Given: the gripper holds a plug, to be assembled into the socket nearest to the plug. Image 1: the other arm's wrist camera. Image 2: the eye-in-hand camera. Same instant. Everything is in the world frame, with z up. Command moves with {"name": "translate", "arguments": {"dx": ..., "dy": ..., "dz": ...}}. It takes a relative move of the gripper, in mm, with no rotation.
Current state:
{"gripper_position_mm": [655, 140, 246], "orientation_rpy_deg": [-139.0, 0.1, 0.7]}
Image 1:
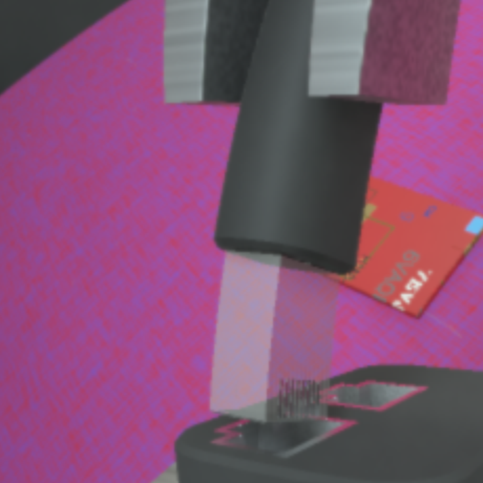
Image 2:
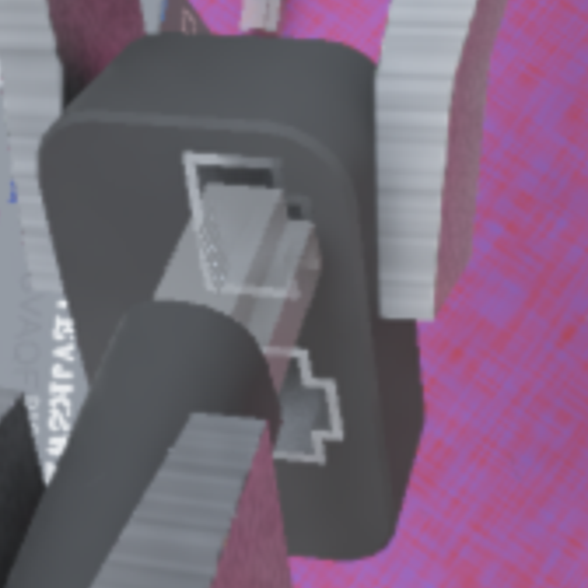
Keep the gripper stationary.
{"name": "translate", "arguments": {"dx": 0, "dy": 0, "dz": 0}}
